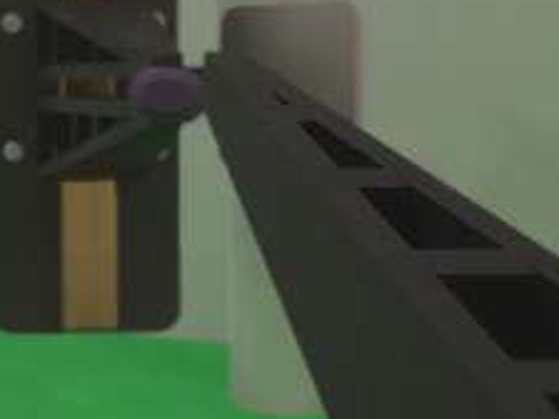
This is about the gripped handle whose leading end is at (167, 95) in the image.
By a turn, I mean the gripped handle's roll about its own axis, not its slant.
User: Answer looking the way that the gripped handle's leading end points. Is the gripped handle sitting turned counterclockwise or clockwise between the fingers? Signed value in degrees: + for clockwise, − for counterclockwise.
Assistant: -8
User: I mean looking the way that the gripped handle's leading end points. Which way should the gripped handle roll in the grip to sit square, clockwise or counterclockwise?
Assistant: clockwise
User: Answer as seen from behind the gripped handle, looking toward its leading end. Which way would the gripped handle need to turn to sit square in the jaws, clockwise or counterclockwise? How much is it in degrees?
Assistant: 8° clockwise
